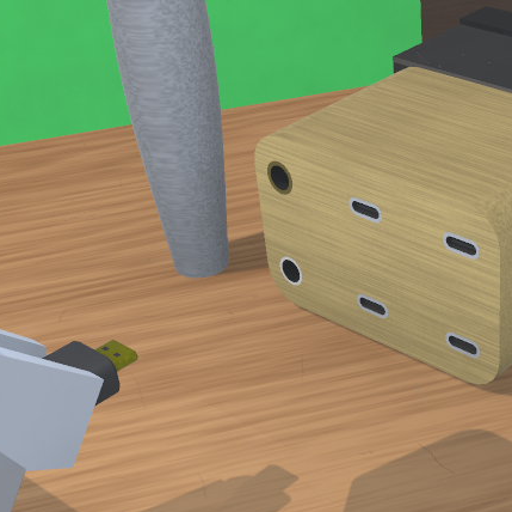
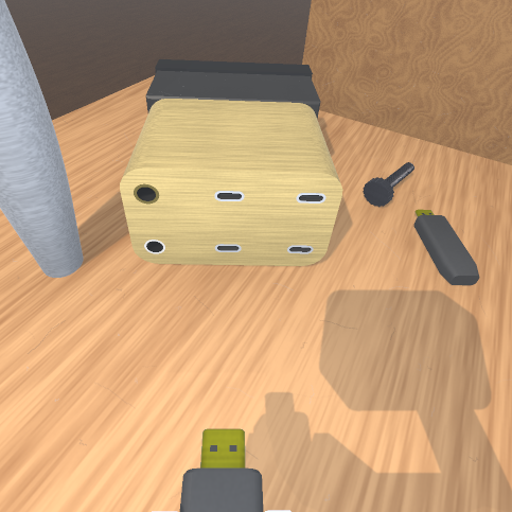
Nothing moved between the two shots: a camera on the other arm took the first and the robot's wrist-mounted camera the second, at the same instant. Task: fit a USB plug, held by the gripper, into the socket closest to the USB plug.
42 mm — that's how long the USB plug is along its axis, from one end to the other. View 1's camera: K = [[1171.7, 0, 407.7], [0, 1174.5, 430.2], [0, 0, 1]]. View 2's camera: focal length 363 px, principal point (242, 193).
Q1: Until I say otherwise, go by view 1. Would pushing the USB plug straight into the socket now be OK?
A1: Yes. It's lined up and straight, so guide it straight in.
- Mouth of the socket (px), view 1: (365, 209)
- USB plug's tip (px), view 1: (125, 349)
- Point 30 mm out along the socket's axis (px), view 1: (275, 261)
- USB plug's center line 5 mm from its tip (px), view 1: (105, 360)
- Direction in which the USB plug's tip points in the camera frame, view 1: [0.65, -0.49, 0.58]
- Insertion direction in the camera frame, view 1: [0.65, -0.49, 0.58]
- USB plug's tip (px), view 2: (223, 430)
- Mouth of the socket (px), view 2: (229, 196)
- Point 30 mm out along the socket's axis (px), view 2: (227, 262)
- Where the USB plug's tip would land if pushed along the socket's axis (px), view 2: (229, 196)
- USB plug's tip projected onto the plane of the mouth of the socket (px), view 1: (365, 210)
